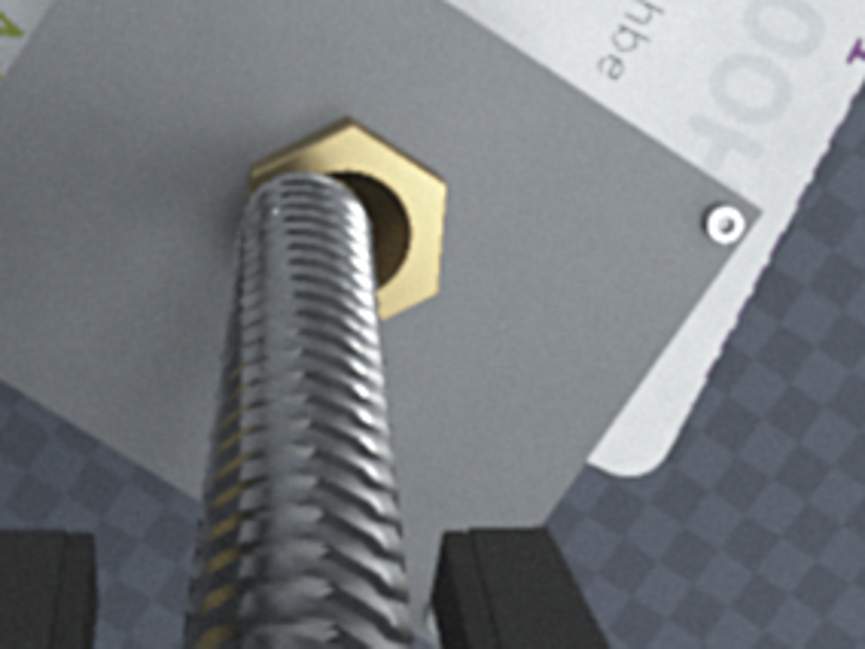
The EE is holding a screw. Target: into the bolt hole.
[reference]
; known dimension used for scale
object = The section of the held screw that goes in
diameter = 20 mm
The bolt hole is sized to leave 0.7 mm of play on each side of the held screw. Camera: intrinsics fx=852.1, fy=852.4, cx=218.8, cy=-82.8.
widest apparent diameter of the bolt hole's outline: 134 px
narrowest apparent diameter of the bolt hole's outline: 129 px
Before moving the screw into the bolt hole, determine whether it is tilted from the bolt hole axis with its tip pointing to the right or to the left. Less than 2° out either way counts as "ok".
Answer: right
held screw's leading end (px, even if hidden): (304, 227)
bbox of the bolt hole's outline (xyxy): [279, 169, 412, 299]
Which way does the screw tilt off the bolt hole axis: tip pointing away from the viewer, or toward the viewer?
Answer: toward
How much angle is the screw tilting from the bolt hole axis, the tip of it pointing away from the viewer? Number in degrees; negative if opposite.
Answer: -6.8
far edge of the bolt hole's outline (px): (365, 296)
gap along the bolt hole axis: 5 mm
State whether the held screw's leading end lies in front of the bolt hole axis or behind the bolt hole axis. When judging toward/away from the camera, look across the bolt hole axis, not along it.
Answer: in front
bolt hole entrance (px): (345, 235)
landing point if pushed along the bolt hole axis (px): (301, 214)
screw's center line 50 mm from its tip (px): (299, 528)
